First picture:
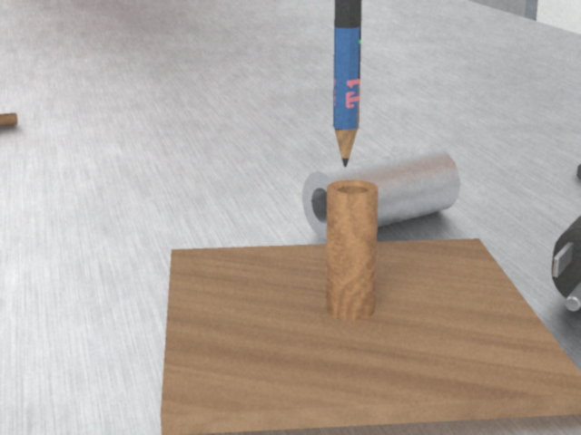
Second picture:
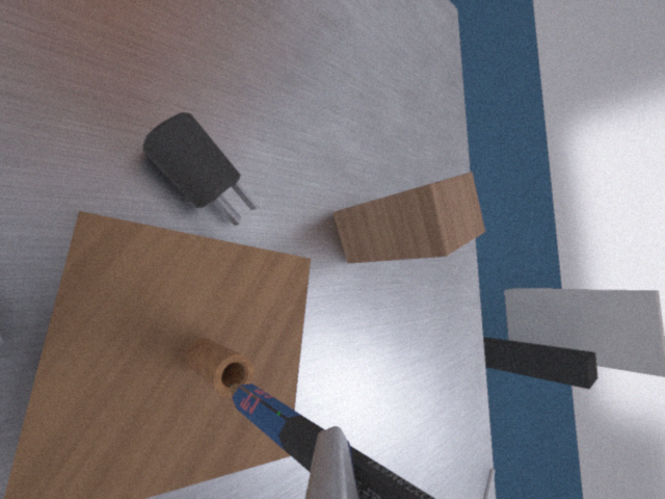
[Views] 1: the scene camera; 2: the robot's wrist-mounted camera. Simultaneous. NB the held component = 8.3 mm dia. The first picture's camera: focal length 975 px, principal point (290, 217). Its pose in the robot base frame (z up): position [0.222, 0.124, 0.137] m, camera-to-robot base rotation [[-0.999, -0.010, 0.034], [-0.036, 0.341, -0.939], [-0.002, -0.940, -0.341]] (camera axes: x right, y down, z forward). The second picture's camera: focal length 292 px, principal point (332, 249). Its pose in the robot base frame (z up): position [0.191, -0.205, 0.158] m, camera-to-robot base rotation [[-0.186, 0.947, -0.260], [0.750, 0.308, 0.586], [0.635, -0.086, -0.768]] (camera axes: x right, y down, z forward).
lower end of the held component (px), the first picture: (345, 166)
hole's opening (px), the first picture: (352, 187)
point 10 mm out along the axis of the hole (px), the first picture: (353, 155)
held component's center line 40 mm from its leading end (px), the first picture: (347, 33)
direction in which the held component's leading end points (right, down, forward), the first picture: [0.00, 0.94, 0.34]
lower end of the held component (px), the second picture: (230, 385)
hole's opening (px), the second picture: (234, 375)
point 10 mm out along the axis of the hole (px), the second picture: (245, 382)
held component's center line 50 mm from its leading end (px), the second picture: (312, 446)
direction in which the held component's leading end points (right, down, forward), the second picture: [-0.64, 0.09, 0.77]
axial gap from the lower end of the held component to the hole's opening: 5.6 mm
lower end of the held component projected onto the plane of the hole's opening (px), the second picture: (224, 381)
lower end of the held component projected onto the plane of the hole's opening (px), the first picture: (344, 184)
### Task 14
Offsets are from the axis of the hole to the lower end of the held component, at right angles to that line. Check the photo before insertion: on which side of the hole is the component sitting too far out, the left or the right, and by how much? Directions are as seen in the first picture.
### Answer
The left, 2.3 mm
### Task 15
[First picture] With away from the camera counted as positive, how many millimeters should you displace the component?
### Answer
-3.1 mm
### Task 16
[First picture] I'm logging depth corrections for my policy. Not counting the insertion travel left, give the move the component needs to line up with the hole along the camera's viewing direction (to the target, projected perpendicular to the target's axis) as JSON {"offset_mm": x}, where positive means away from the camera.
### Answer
{"offset_mm": -3.1}
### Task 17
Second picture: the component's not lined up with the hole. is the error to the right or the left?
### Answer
to the left
